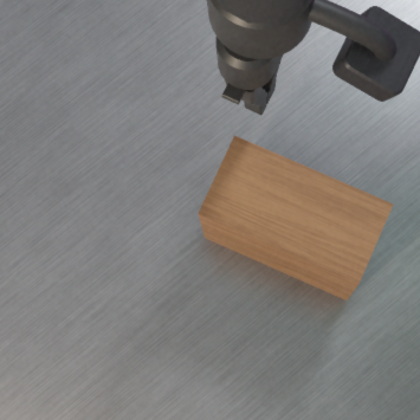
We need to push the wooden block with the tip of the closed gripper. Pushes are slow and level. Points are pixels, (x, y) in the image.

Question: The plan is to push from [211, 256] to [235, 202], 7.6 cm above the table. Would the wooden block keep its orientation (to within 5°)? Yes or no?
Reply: No
